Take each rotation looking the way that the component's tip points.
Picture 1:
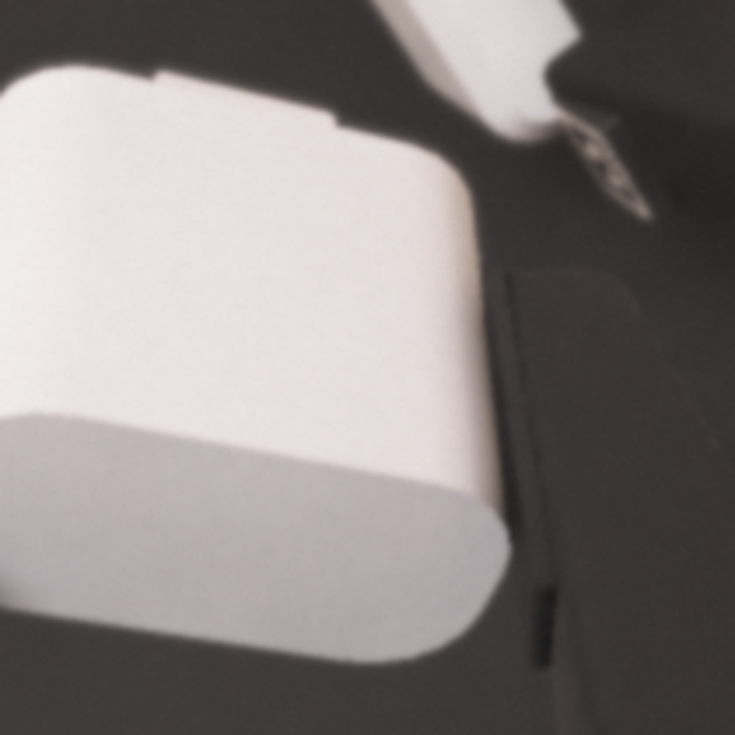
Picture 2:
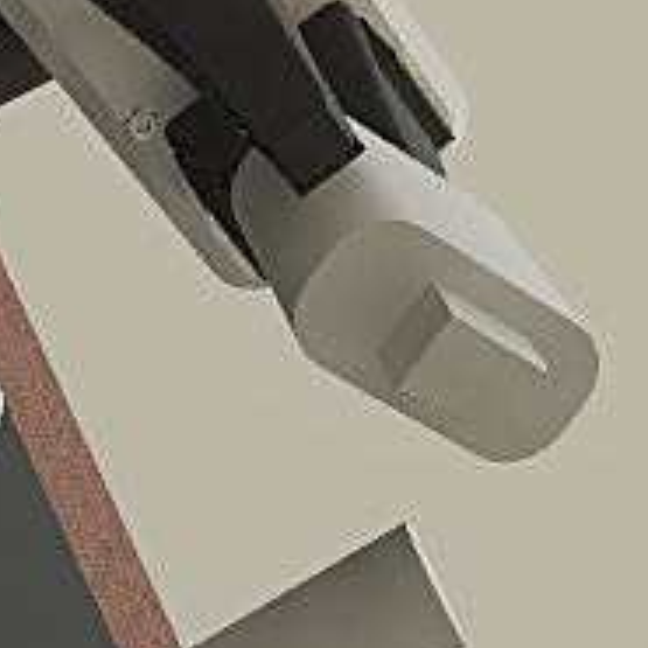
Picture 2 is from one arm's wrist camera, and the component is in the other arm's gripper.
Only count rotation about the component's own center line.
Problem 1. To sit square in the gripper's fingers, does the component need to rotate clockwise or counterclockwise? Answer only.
counterclockwise
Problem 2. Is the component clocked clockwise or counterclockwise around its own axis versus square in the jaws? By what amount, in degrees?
clockwise, 19°
